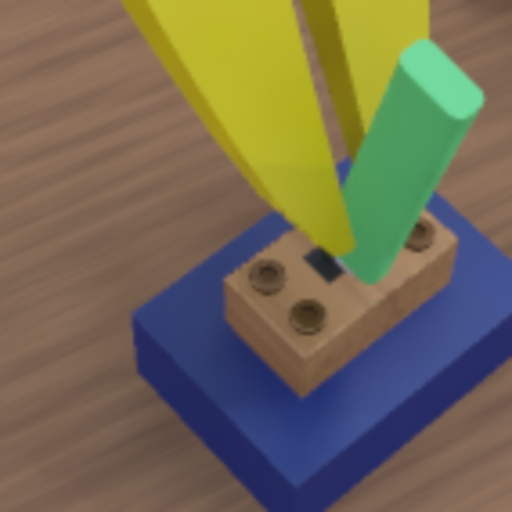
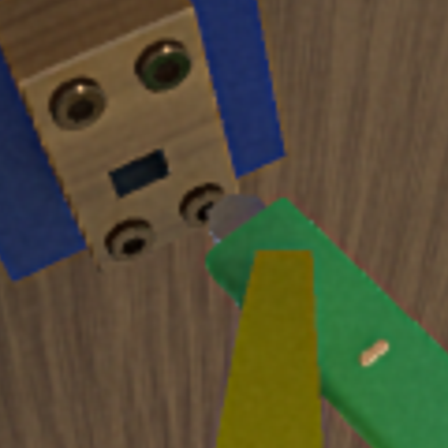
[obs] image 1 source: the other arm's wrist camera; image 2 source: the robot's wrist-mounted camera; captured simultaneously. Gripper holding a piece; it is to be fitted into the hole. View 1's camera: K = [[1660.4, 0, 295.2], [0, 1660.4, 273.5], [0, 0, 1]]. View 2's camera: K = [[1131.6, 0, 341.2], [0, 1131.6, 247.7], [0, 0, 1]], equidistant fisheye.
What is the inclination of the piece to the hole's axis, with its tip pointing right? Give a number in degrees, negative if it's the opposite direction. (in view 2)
-11
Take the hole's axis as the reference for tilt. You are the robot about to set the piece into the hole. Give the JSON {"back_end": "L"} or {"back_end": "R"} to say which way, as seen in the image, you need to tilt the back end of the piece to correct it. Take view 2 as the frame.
{"back_end": "L"}
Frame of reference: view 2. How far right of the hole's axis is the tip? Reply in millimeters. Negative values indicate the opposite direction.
+6.4
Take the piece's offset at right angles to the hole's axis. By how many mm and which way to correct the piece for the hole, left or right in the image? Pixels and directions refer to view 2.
6.4 mm left
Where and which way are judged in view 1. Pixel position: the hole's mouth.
(326, 262)
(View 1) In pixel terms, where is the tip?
(349, 264)
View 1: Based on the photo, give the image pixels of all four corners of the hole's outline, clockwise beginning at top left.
(301, 257), (323, 241), (351, 267), (328, 284)
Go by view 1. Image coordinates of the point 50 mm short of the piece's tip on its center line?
(413, 135)
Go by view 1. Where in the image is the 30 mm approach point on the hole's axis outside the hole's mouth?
(334, 166)
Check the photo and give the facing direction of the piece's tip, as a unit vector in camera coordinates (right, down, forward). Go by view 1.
[-0.15, 0.36, 0.92]
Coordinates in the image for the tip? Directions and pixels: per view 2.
(220, 208)
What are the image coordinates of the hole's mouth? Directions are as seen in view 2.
(139, 173)
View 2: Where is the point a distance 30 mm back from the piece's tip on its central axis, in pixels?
(384, 375)
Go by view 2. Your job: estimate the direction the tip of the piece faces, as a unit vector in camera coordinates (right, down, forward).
[-0.63, -0.61, 0.48]
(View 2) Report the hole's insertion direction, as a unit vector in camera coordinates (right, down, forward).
[-0.47, -0.70, 0.54]
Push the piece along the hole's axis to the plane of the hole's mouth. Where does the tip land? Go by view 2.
(191, 157)
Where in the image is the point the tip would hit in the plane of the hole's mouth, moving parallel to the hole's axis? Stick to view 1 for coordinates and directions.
(346, 291)
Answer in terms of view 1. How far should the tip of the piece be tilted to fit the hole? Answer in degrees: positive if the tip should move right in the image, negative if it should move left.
+8°
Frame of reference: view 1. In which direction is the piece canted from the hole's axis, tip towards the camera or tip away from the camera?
Away
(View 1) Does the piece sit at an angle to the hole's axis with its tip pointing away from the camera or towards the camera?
Away
